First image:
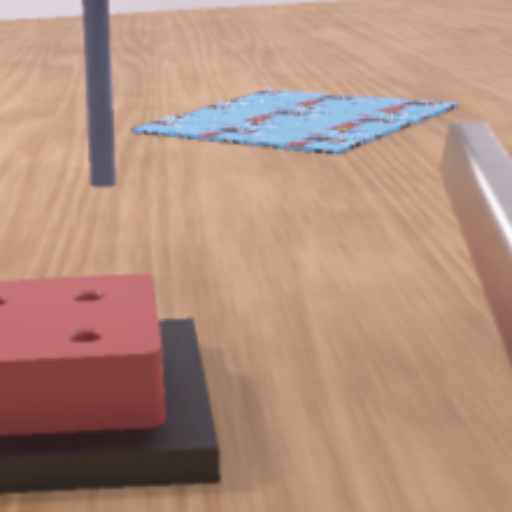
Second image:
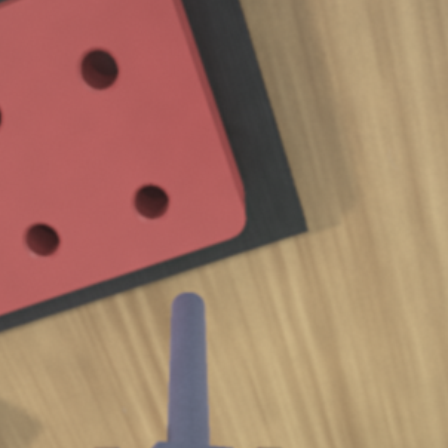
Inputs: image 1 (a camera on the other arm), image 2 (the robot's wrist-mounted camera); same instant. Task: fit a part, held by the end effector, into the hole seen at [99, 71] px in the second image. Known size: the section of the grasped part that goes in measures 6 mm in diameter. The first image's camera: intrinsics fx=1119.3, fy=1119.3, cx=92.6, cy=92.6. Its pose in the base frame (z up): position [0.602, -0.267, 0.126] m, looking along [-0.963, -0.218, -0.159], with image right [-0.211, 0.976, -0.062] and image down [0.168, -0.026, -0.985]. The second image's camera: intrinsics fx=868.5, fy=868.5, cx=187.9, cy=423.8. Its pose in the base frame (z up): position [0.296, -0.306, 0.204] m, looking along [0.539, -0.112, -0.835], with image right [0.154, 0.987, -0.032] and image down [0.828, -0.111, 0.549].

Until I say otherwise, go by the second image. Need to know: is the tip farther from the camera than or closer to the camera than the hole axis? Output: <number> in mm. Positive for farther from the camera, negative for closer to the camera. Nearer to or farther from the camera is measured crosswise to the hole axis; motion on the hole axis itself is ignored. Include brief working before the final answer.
The second image: tip at (188, 307), hole at (99, 71)
The first image: tip at (103, 184), hole at (88, 296)
Let g be the gap along the axis, d the offset away from the second image's camera, and s the offset to the right in the second image
s ≈ 26.1 mm
In the second image it looks 24.6 mm out along the axis: 0.23 g + 0.93 d - 0.3 s = 24.6
In the first image it looks 24.6 mm out along the axis: 0.94 g - 0.26 d - 0.2 s = 24.6
Solving: g = 38.7 mm, d = 25.3 mm
Answer: +25.3
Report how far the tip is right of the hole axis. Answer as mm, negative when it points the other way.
+26.1
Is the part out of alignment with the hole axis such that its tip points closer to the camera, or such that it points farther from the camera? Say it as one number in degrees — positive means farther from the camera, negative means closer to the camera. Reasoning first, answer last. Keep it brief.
Tip at (188, 307)
30 mm back along its center line: (188, 401)
If it were straight, that would be at (181, 396)
The difference has a component of 3.5 px farther from the camera
At about 5.83 px/mm, that's 3.5 / 5.83 = 0.6 mm
Its tail end leans asin(0.6 / 30) = 1° that way, so its tip points closer to the camera
Answer: -1
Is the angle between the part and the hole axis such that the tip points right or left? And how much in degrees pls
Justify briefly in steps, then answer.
Tip at (188, 307)
30 mm back along its center line: (188, 401)
If it were straight, that would be at (181, 396)
The difference has a component of 7.9 px right
At about 6.77 px/mm, that's 7.9 / 6.77 = 1.2 mm
Its tail end leans asin(1.2 / 30) = 2° that way, so its tip points left
Answer: 2° left
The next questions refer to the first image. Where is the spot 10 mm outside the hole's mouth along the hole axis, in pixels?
(85, 259)
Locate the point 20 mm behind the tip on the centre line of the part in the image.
(99, 97)
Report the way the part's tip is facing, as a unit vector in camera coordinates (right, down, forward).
[0.04, 0.98, 0.20]
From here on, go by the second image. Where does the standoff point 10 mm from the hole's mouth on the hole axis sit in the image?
(92, 82)
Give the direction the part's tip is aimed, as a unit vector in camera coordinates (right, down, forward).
[0.00, -0.57, 0.82]
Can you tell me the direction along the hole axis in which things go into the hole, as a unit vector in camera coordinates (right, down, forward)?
[0.03, -0.55, 0.83]
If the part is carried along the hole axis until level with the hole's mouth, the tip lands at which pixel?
(194, 227)
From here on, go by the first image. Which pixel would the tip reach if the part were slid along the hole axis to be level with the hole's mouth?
(113, 346)
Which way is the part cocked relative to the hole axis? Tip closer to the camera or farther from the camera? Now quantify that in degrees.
2° farther
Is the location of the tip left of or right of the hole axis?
right
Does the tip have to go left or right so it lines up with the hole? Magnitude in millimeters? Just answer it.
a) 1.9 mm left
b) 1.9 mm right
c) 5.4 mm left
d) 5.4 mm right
c
